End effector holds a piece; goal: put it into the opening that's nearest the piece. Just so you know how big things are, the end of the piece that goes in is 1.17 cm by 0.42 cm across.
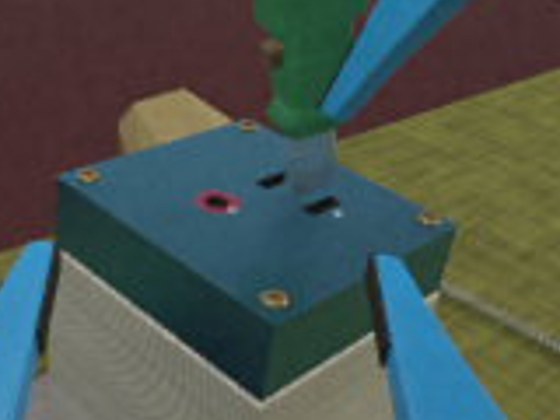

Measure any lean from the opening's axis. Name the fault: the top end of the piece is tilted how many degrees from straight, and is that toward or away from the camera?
12 degrees toward the camera

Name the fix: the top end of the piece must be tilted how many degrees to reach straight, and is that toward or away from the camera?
12 degrees away from the camera

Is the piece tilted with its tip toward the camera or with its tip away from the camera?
It's tilted 12° with its tip away from the camera.

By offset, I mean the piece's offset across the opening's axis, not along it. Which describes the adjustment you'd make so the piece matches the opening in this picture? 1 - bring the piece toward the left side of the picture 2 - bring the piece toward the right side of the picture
2

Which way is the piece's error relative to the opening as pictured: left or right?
Left

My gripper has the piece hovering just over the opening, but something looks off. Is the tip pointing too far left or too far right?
Too far right.

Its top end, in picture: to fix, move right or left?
right

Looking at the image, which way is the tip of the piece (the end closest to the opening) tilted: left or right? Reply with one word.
right
